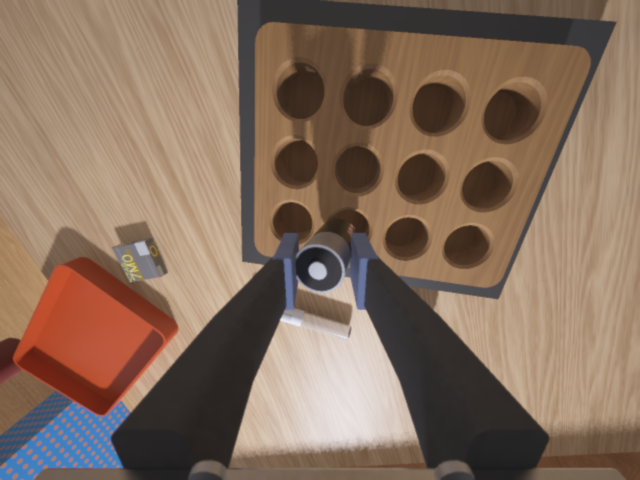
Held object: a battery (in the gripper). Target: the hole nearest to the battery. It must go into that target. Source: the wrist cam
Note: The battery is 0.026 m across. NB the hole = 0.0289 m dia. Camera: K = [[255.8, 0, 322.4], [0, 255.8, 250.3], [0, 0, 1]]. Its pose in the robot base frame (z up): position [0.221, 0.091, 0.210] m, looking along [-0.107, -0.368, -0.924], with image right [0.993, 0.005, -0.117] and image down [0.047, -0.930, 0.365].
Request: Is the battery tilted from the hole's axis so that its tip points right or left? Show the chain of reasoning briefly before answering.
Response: Tip at [337, 237]
50 mm back along its center line: [318, 270]
If it were straight, that would be at [331, 270]
The difference has a component of 13.2 px left
At about 2.09 px/mm, that's 13.2 / 2.09 = 6.3 mm
Its back end leans asin(6.3 / 50) = 7° that way, so its tip points right
Answer: Right
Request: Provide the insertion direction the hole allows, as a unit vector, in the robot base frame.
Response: [0.00, 0.00, -1.00]
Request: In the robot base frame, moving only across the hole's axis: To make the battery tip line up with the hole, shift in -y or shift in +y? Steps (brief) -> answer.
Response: Move right ≈ 6.5 mm, along [1.00, -0.10, 0.00]
Move away from the camera ≈ -2.4 mm, along [-0.10, -1.00, 0.00]
y: 6.5 × -0.1 + -2.4 × -1.0 = 1.8 mm
Answer: +y
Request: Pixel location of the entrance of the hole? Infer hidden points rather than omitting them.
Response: [348, 230]
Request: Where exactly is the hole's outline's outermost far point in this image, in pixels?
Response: [345, 250]
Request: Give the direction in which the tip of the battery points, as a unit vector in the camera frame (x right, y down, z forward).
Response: [0.24, -0.36, 0.90]
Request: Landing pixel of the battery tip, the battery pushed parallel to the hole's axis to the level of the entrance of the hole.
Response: [338, 232]
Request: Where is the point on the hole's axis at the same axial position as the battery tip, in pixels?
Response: [348, 235]
